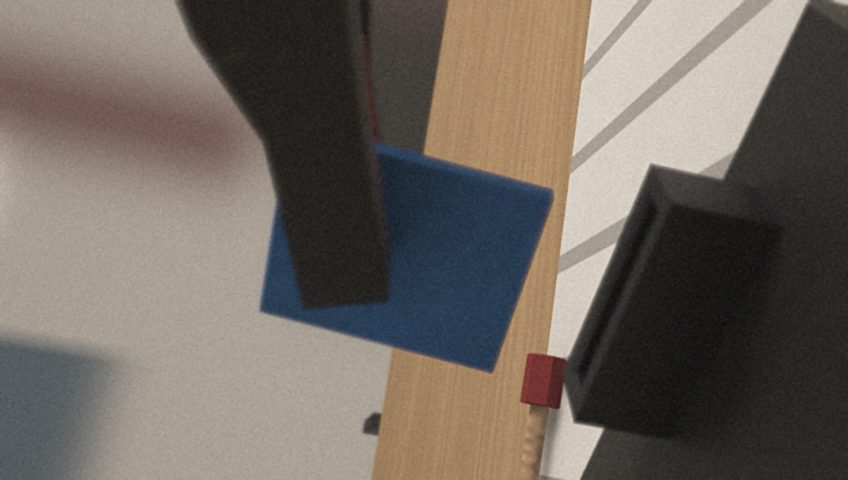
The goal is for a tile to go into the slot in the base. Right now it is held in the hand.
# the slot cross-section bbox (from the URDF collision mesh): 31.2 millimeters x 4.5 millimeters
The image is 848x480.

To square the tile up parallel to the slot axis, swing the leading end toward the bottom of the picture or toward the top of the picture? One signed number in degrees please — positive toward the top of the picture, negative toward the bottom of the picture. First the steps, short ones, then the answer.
Leading end at [521, 286]
30 mm back along its center line: [313, 231]
If it were straight, that would be at [308, 244]
The difference has a component of 13.8 px toward the top of the picture
At about 7.31 px/mm, that's 13.8 / 7.31 = 1.9 mm
Its tail end leans asin(1.9 / 30) = 4° that way, so its leading end points toward the bottom of the picture
Answer: 4
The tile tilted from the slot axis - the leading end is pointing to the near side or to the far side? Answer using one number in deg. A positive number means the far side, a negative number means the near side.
-7
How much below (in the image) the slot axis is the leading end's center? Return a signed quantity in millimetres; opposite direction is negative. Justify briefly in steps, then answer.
Leading end at [521, 286], slot at [610, 298]
Gap along the axis ≈ 13.3 mm
Pushed straight in, it lands at [612, 304]
Its miss has a component of 5.8 px toward the bottom of the picture
Scale that way ≈ 7.04 px/mm
Offset = 5.8 / 7.04 = 0.8 mm
Answer: 0.8
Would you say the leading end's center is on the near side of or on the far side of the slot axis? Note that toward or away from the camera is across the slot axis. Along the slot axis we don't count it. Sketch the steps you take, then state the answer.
Leading end at [521, 286], slot at [610, 298]
Gap along the axis ≈ 13.3 mm
Pushed straight in, it lands at [612, 304]
Its miss has a component of 2.6 px to the near side
Scale that way ≈ 2.57 px/mm
Offset = 2.6 / 2.57 = 1.0 mm
Answer: near side
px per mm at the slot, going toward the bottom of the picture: 7.0
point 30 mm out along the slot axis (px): [405, 257]
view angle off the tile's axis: 82°
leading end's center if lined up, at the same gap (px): [521, 280]
